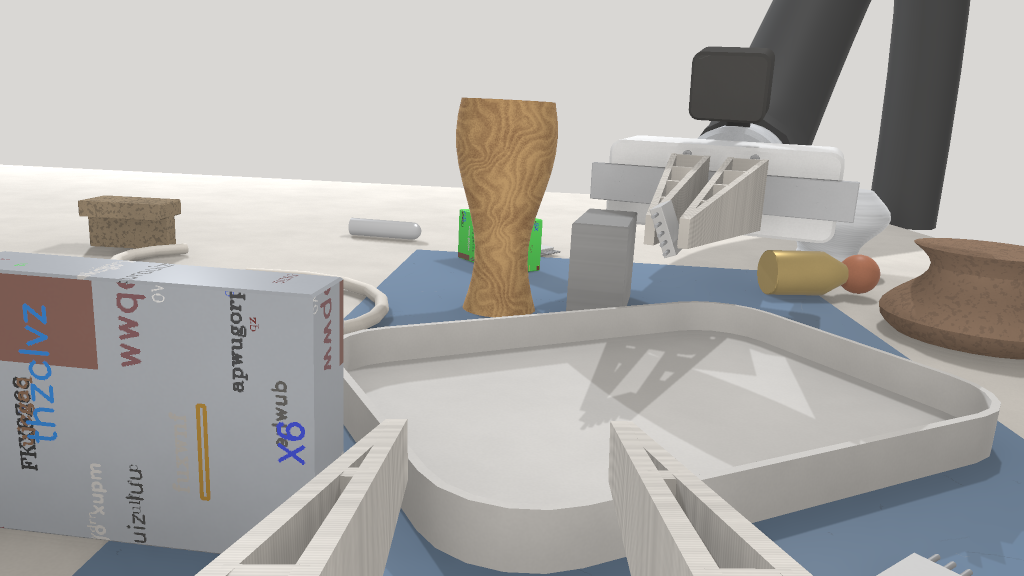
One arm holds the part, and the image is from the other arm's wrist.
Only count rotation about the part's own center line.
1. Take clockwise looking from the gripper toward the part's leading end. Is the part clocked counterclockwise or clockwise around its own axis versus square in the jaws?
Clockwise
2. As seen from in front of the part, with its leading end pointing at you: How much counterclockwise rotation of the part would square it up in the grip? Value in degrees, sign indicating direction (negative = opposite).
-22
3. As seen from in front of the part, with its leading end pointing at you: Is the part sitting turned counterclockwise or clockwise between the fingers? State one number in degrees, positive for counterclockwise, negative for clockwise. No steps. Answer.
22
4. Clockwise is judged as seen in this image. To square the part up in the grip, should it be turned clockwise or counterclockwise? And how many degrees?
Clockwise, 22°
